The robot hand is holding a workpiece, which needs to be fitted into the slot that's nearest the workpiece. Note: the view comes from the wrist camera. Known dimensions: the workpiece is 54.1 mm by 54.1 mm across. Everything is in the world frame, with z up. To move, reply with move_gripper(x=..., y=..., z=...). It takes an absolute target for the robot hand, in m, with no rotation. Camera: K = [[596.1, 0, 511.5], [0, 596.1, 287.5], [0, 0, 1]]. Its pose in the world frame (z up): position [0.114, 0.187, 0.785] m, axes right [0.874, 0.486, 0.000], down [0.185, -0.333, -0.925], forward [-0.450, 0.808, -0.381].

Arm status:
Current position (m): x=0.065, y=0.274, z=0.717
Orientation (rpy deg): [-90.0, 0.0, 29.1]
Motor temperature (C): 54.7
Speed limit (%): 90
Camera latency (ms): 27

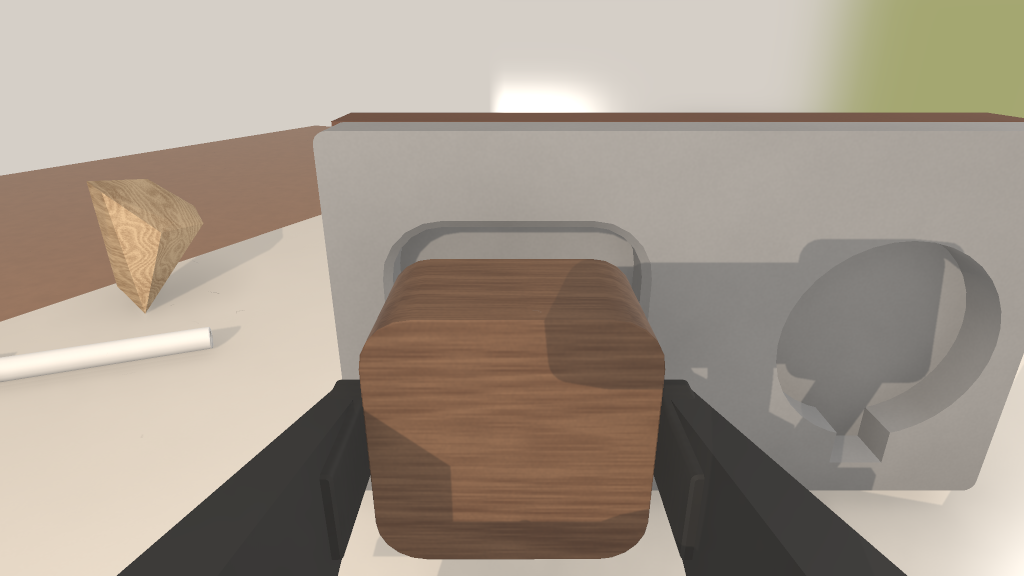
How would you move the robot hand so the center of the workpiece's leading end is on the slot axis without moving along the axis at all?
move_gripper(x=0.066, y=0.275, z=0.717)
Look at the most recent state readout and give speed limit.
90%
